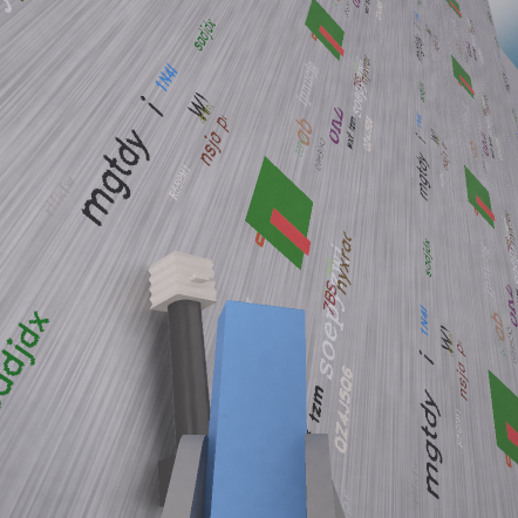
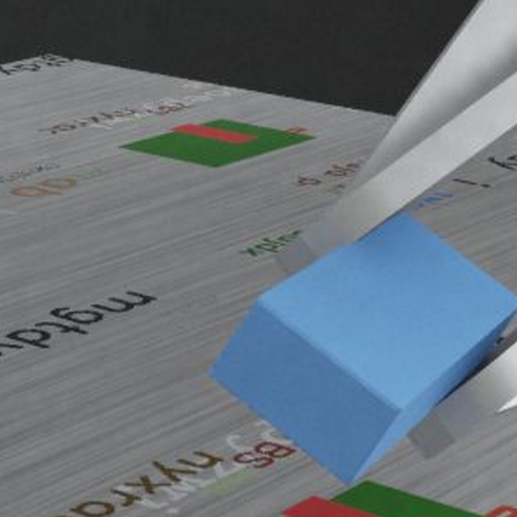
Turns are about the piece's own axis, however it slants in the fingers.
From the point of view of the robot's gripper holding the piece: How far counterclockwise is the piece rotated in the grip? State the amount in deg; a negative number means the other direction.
-17
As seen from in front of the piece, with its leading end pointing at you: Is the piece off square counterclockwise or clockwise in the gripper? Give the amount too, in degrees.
Counterclockwise, 17°
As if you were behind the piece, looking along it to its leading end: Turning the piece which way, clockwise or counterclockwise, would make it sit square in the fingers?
Counterclockwise
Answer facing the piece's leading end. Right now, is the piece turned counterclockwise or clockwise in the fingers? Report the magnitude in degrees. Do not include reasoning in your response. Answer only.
Counterclockwise, 17°
